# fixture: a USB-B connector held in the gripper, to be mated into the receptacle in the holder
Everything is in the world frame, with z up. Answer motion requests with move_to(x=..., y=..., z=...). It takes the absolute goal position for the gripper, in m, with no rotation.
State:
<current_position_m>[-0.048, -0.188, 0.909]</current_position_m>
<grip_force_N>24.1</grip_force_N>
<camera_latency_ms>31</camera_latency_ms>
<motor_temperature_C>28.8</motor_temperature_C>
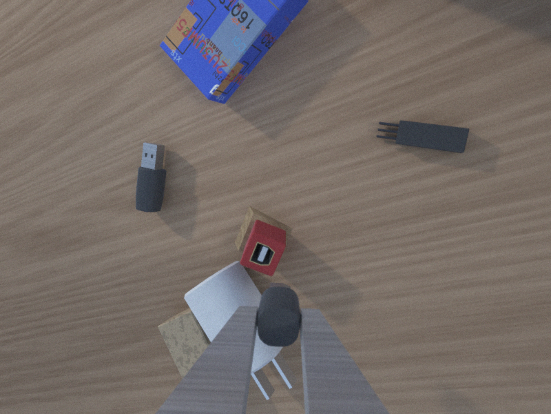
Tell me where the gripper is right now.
[-0.048, -0.188, 0.909]
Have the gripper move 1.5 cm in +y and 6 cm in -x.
move_to(x=-0.108, y=-0.173, z=0.909)
